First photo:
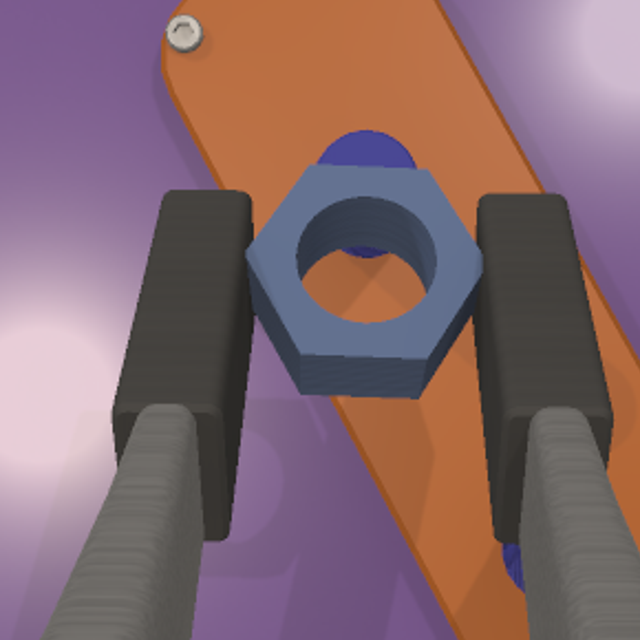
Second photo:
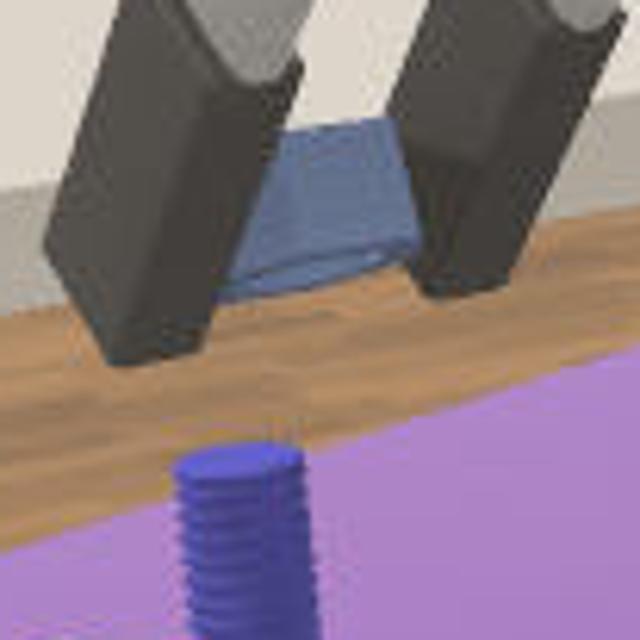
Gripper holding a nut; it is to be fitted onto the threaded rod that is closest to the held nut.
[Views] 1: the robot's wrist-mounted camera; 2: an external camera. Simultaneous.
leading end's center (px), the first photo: [362, 305]
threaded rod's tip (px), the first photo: [366, 180]
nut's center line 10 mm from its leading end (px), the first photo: [366, 259]
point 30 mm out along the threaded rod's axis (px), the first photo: [367, 124]
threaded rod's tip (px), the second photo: [238, 457]
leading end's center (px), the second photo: [308, 273]
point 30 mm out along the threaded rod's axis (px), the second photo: [204, 115]
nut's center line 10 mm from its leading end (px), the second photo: [280, 156]
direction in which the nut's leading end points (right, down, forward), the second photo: [0.24, 0.96, -0.13]
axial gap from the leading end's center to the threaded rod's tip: 18.0 mm
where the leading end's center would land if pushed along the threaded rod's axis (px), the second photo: [328, 486]
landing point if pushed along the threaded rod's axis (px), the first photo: [362, 318]
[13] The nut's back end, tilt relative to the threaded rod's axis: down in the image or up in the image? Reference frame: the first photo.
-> up
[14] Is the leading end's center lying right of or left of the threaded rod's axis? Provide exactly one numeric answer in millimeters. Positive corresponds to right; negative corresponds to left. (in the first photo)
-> -0.5
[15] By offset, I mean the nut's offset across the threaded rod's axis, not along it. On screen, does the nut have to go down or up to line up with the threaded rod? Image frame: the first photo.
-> Up
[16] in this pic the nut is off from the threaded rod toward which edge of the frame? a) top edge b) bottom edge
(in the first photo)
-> b
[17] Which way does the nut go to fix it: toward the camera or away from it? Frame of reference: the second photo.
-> Away from the camera, 13.5 mm.
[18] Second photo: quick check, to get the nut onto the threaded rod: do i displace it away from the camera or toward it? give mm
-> away from the camera, 13.5 mm
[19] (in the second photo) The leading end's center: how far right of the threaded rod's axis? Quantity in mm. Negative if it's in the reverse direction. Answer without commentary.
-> 7.3
